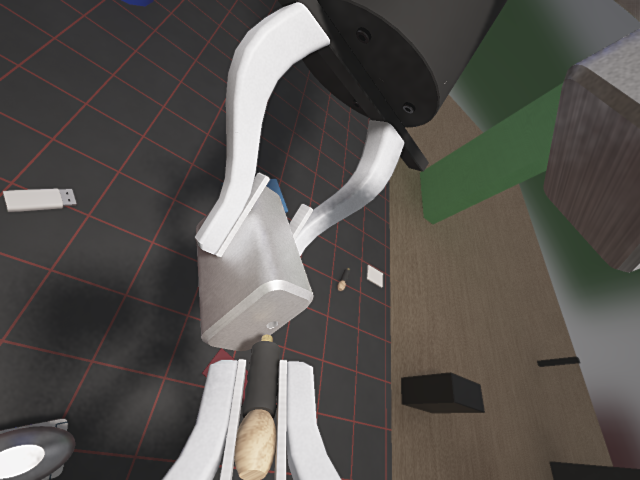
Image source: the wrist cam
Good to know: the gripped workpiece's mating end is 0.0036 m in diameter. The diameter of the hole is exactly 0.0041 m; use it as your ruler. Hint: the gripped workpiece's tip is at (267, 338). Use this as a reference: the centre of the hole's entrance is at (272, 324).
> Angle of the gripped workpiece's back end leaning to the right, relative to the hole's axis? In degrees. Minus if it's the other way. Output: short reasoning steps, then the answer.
Tip at (267, 338)
30 mm back along its center line: (256, 435)
If it were straight, that would be at (287, 439)
The difference has a component of 28.5 px to the left
At about 4.05 px/mm, that's 28.5 / 4.05 = 7.0 mm
Its back end leans asin(7.0 / 30) = 13° that way, so its tip points to the right
So: -13
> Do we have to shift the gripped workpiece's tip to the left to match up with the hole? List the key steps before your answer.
Tip at (267, 338), hole at (272, 324)
Gap along the axis ≈ 4.0 mm
Pushed straight in, it lands at (264, 327)
Its miss has a component of 8.1 px to the left
Scale that way ≈ 3.04 px/mm
Offset = 8.1 / 3.04 = 2.7 mm
So: No
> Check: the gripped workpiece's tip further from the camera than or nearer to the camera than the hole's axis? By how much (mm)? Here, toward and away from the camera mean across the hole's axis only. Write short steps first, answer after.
Tip at (267, 338), hole at (272, 324)
Gap along the axis ≈ 4.0 mm
Pushed straight in, it lands at (264, 327)
Its miss has a component of 0.4 px further from the camera
Scale that way ≈ 1.48 px/mm
Offset = 0.4 / 1.48 = 0.3 mm
So: Further, 0.3 mm
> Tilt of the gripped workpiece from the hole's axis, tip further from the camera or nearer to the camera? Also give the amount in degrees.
Further, 13°
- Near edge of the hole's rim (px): (272, 321)
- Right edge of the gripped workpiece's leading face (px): (272, 337)
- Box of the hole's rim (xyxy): [266, 321, 278, 328]
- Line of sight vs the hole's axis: 61°
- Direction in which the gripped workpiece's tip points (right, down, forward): [-0.05, -0.55, 0.83]
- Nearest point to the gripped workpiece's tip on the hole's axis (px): (274, 335)
